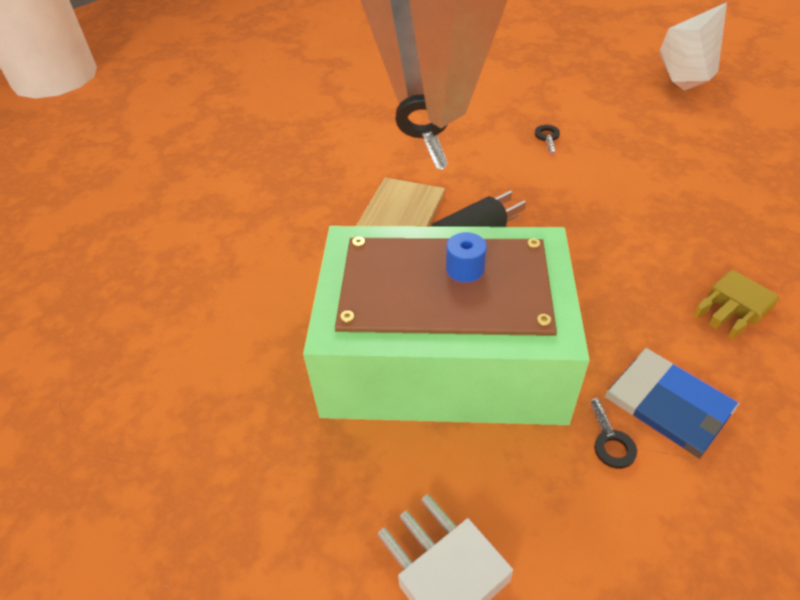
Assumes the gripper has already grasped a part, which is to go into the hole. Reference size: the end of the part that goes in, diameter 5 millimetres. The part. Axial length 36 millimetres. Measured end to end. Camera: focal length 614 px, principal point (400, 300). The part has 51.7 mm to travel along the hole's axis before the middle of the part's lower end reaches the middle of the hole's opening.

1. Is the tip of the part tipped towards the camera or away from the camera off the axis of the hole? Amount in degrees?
away, 16 degrees
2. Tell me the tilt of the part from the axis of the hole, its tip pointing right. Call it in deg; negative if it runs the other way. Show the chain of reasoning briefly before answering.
Tip at (441, 164)
30 mm back along its center line: (419, 111)
If it were straight, that would be at (442, 94)
The difference has a component of 21.6 px left
At about 2.83 px/mm, that's 21.6 / 2.83 = 7.6 mm
Its top leans asin(7.6 / 30) = 15° that way, so its tip points right
=> 15
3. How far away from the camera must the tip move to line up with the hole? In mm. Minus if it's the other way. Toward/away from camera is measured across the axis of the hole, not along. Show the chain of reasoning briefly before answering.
Tip at (441, 164), hole at (466, 244)
Gap along the axis ≈ 51.7 mm
Pushed straight in, it lands at (440, 259)
Its miss has a component of 15.8 px towards the camera
Scale that way ≈ 1.49 px/mm
Offset = 15.8 / 1.49 = 10.6 mm
=> 10.6
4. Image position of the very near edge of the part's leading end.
(441, 169)
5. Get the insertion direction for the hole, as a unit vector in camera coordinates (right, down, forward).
[0.04, 0.68, 0.74]
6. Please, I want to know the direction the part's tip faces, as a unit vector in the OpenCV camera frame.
[0.31, 0.44, 0.84]
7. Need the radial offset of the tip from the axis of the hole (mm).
15.8 mm
